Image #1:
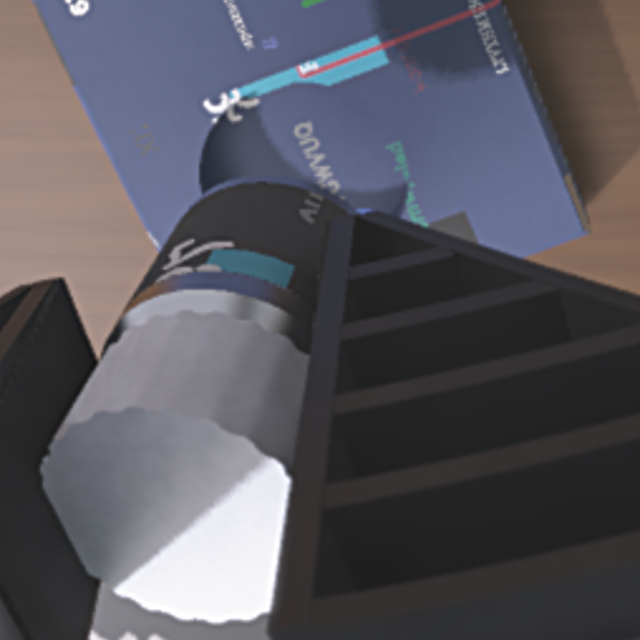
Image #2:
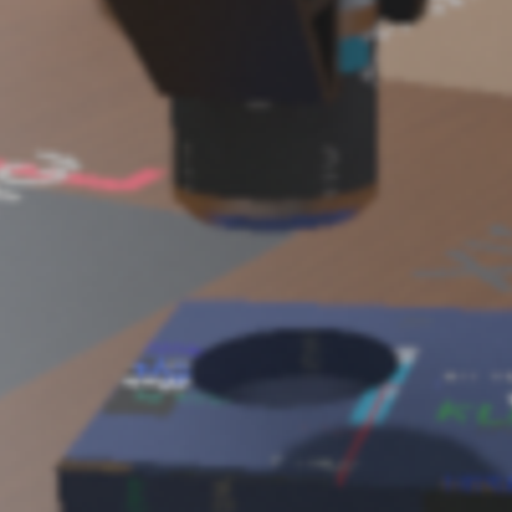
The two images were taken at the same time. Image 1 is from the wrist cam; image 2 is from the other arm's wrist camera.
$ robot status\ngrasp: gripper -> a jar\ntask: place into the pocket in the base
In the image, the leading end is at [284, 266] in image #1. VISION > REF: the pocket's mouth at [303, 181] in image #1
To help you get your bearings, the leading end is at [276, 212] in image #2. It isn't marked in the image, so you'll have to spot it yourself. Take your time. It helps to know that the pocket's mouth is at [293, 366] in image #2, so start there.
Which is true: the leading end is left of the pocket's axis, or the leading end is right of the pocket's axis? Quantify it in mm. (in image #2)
Left, 1.0 mm
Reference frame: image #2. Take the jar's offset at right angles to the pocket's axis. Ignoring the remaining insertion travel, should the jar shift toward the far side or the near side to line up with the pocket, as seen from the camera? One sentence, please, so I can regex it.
It should shift toward the near side.
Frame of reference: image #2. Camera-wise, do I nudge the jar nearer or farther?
nearer
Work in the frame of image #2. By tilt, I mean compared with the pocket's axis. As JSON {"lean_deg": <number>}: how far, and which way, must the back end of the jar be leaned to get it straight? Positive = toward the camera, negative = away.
{"lean_deg": 6}
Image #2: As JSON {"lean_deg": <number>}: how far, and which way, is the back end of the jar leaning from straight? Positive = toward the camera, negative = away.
{"lean_deg": -6}
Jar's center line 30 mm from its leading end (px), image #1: [197, 471]
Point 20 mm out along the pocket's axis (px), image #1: [281, 273]
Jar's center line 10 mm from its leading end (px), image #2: [274, 115]
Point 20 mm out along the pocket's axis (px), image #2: [284, 180]
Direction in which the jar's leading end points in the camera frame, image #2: [0.04, 0.98, 0.20]
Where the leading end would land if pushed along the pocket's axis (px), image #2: [284, 363]
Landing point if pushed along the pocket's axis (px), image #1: [302, 192]
